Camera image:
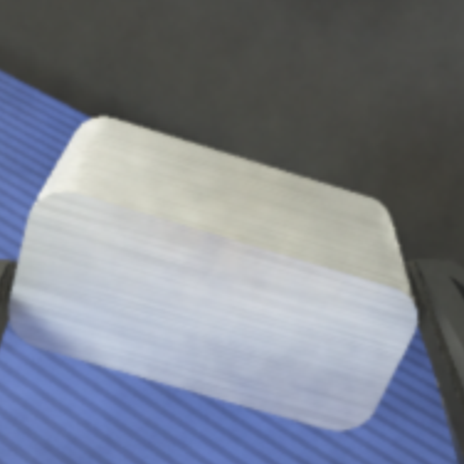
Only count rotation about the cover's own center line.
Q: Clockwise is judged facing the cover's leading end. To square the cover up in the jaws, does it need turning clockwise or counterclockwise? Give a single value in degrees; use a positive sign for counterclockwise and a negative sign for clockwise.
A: -17

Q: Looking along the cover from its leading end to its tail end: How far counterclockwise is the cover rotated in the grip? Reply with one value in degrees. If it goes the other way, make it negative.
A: 17

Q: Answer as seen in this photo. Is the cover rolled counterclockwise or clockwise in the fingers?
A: clockwise

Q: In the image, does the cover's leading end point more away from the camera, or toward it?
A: away
